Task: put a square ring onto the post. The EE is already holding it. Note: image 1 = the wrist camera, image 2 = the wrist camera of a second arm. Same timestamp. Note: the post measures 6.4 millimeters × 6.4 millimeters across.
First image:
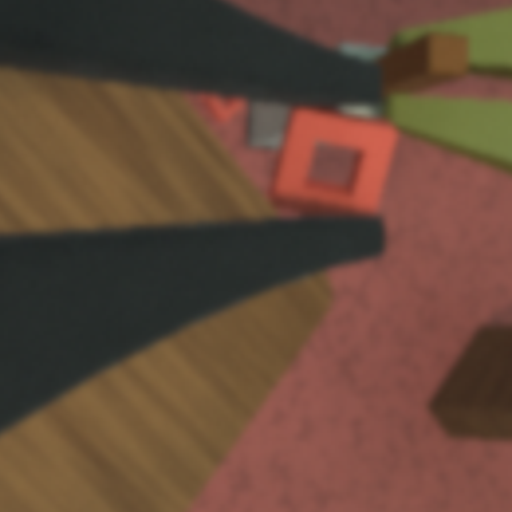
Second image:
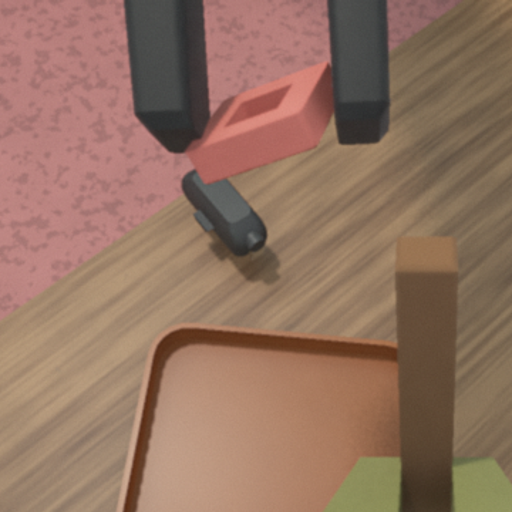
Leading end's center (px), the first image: (329, 158)
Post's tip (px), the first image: (450, 53)
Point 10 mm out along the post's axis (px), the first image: (473, 44)
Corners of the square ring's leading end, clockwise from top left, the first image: (291, 99), (392, 120), (365, 215), (267, 196)
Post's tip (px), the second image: (426, 250)
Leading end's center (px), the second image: (276, 138)
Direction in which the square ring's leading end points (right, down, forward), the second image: [0.37, 0.75, 0.55]
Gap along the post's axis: 3.5 mm
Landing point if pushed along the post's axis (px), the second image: (280, 165)
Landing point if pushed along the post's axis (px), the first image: (323, 159)
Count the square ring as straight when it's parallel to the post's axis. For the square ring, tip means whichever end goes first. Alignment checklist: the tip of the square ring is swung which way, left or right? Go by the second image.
right
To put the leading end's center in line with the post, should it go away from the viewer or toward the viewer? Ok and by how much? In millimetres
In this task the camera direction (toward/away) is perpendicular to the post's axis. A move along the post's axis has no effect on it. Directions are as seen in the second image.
Toward, 20.8 mm
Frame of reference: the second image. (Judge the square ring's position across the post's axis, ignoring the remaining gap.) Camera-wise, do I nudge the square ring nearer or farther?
nearer
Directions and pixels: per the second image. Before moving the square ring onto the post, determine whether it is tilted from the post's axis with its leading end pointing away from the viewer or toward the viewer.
Toward
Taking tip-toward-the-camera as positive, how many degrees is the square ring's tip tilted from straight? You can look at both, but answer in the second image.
5.5 degrees
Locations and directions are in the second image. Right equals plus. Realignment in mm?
15.8 mm
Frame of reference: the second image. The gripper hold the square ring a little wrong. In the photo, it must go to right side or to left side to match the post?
Right side
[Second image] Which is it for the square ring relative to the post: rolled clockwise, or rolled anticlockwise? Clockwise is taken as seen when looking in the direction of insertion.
Clockwise
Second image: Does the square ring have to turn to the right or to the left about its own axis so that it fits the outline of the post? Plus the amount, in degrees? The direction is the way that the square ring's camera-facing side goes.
Right, 6.6 degrees
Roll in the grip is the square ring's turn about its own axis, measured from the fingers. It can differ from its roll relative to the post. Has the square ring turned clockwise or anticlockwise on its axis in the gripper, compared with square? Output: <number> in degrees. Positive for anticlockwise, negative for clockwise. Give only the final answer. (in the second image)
-12.4
